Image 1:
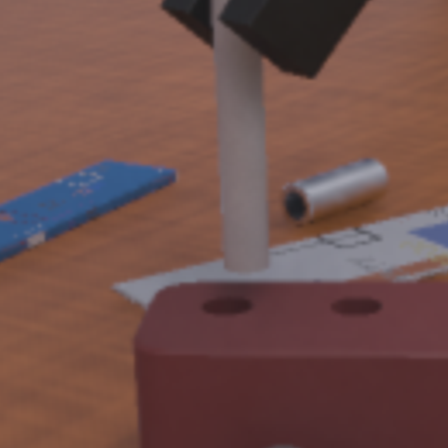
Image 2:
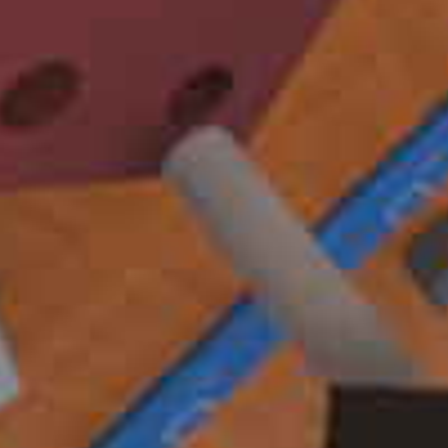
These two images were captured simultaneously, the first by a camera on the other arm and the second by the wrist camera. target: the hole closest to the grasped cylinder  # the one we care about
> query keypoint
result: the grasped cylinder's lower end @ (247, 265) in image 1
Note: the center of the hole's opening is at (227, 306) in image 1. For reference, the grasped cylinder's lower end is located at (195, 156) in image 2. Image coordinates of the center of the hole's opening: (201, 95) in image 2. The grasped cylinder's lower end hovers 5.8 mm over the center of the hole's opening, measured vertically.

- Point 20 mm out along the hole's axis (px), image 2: (312, 228)
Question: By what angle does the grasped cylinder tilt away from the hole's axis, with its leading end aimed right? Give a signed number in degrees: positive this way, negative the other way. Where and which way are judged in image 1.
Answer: 0
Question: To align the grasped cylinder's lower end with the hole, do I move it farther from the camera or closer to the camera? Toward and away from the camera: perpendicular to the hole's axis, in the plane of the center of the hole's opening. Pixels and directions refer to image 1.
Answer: Closer
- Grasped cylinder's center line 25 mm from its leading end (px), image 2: (343, 341)
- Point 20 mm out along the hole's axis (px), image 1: (221, 187)
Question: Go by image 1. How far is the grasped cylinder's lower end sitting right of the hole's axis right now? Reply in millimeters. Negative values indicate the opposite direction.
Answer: +3.4
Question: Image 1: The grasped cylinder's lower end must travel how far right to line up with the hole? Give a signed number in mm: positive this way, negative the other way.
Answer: -3.4
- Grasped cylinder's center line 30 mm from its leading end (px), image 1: (239, 83)
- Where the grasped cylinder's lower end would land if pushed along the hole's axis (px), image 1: (248, 299)
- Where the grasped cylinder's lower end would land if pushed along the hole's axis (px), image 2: (165, 118)
